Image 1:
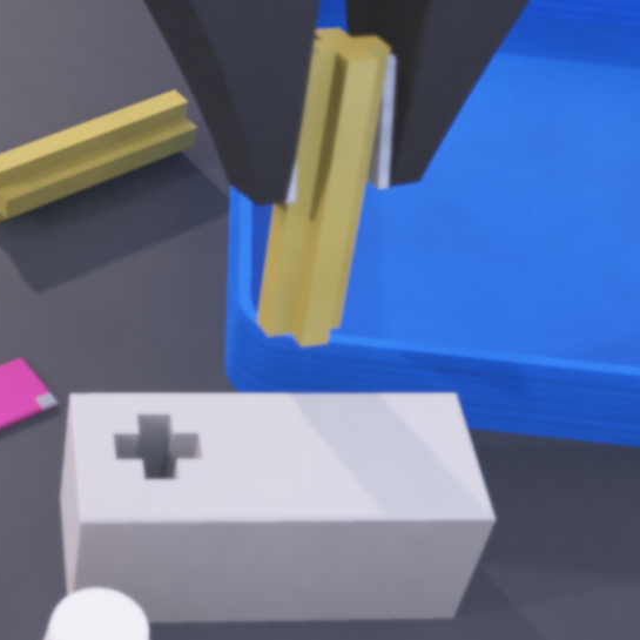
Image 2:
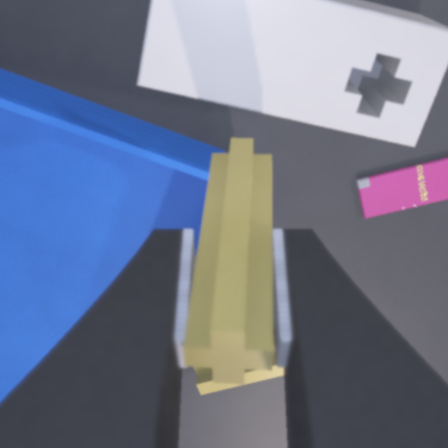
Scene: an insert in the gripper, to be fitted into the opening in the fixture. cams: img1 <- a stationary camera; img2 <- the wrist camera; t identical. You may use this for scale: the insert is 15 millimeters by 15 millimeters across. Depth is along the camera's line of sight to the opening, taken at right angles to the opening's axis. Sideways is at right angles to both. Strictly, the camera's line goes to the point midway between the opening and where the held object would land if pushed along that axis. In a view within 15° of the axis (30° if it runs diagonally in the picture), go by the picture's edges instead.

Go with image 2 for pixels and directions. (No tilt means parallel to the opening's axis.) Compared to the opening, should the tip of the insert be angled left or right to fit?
Left.
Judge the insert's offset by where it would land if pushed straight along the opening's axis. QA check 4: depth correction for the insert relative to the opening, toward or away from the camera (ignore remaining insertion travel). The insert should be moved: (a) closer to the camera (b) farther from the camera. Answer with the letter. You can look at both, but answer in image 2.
a
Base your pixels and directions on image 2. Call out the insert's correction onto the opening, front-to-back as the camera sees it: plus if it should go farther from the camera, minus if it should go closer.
-3 mm
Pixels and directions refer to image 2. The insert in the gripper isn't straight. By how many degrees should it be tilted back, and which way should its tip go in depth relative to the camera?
10°, tip away from the camera
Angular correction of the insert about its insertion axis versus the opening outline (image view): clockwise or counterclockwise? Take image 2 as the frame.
clockwise
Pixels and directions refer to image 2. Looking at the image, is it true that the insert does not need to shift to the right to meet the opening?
No
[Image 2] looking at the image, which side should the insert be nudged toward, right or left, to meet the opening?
right
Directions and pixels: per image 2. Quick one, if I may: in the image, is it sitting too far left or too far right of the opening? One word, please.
left
